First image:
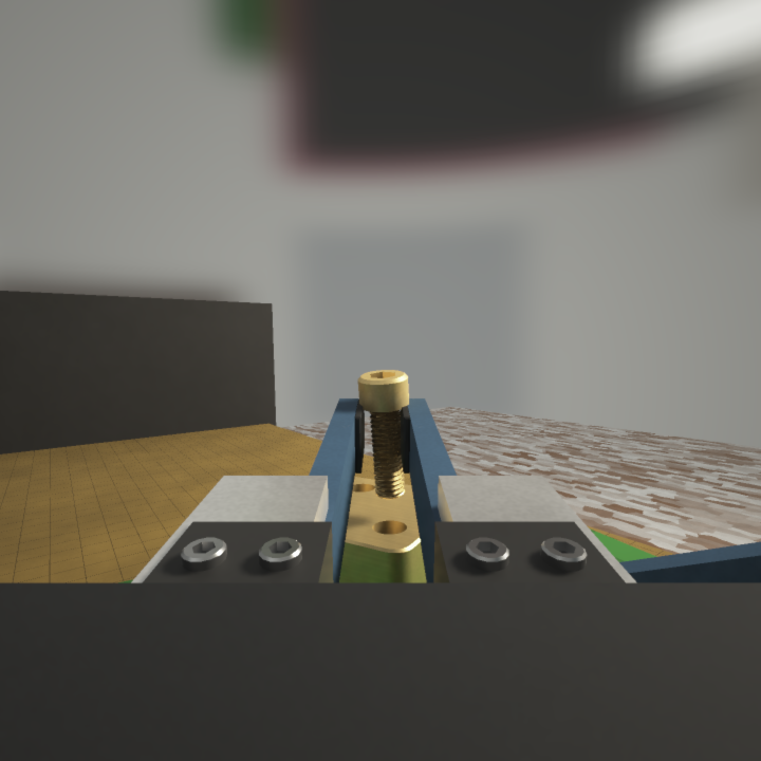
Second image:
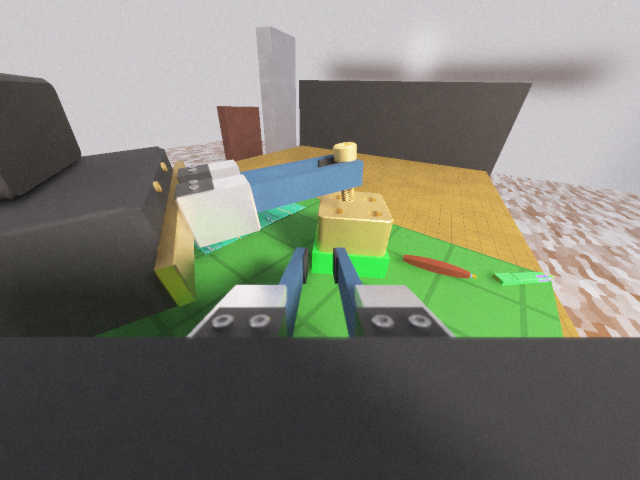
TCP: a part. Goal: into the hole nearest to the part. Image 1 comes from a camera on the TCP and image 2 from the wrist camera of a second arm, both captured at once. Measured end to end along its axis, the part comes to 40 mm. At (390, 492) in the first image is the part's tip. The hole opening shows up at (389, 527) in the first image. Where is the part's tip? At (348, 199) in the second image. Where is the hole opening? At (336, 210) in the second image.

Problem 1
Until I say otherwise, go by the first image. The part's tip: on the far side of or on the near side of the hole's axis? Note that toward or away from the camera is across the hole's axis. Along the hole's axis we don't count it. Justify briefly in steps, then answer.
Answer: The first image: tip at (390, 492), hole at (389, 527)
The second image: tip at (348, 199), hole at (336, 210)
Let g be the gap along the axis, d the offset away from the first image's camera, and s the offset to the right in the first image
s ≈ 0.3 mm
In the first image it looks 10.9 mm out along the axis: 0.93 g + 0.38 d = 10.9
In the second image it looks 7.9 mm across the axis (right is positive): 0.85 d + 0.53 s = 7.9
Solving: g = 8.0 mm, d = 9.1 mm
Answer: Far side

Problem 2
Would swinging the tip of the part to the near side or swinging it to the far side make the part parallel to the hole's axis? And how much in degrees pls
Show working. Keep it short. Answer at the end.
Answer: If it were straight, the part would be seen about 72° from end-on
It's seen about 62° from end-on
Its top leans 72 - 62 = 10° to the near side, so its tip points to the far side
Answer: Near side, 10°

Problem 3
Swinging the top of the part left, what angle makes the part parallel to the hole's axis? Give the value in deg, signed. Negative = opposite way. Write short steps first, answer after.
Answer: Tip at (390, 492)
30 mm back along its center line: (384, 405)
If it were straight, that would be at (388, 401)
The difference has a component of 4.4 px left
At about 3.14 px/mm, that's 4.4 / 3.14 = 1.4 mm
Its top leans asin(1.4 / 30) = 3° that way, so its tip points right
Answer: -3
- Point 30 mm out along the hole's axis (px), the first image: (388, 431)
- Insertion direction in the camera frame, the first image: [0.02, 1.00, 0.08]
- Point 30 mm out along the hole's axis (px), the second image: (340, 171)
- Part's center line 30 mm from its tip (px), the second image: (345, 159)
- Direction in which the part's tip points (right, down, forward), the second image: [0.13, 0.82, 0.56]
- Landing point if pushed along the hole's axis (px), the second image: (346, 209)
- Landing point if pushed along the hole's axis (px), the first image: (390, 516)

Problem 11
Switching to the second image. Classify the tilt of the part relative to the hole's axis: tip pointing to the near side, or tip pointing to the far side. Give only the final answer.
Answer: Far side

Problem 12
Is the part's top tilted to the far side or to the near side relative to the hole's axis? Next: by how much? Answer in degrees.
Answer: Near side, 3°

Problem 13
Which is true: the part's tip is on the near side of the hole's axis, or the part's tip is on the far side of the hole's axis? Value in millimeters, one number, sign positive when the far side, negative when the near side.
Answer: 4.7

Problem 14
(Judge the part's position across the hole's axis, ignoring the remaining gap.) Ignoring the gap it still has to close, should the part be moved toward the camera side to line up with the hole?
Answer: Yes
